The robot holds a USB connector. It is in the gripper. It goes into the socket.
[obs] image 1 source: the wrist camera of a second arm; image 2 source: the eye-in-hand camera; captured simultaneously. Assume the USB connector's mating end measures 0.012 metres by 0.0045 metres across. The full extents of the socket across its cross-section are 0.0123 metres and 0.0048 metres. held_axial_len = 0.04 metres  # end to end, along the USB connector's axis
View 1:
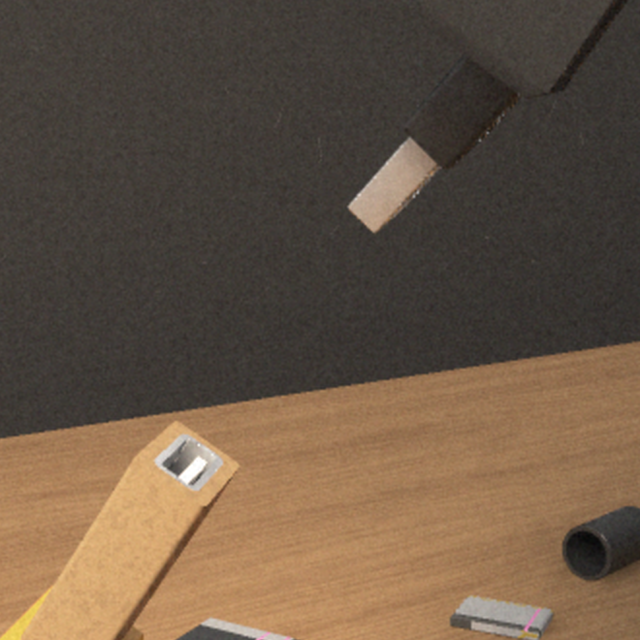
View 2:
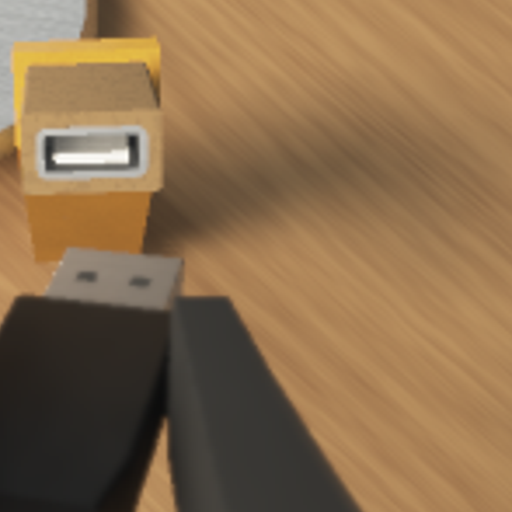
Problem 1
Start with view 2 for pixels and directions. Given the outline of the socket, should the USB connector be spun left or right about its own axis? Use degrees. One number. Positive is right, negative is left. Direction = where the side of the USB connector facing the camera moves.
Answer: -2
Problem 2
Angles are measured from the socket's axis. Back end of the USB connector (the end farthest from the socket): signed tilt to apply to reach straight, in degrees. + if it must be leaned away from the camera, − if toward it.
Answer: -8°
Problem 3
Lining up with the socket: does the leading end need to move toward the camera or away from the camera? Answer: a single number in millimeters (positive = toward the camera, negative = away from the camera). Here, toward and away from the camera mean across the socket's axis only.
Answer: 2.0
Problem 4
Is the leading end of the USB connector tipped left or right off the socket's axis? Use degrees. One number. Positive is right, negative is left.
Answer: 15
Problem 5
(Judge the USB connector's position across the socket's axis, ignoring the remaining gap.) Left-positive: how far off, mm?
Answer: -2.3 mm
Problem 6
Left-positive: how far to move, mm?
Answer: 2.3 mm
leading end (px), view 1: (377,206)
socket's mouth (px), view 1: (189,461)
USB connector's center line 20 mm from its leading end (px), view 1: (490,80)
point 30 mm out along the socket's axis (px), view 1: (316,268)
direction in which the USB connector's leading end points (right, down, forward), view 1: [-0.57, 0.55, 0.61]
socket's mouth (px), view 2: (91,152)
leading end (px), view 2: (125,271)
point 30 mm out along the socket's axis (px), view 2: (98,225)
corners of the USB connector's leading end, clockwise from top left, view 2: (67,245), (184,258), (183,297), (68,284)
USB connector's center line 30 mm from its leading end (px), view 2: (50,444)
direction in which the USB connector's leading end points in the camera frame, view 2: [0.25, -0.53, 0.81]
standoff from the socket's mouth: 39.6 mm
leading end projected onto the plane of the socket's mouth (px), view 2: (111,165)
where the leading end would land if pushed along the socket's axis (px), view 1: (206,464)
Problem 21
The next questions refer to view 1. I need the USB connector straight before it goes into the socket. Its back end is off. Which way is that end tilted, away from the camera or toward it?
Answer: Toward the camera.
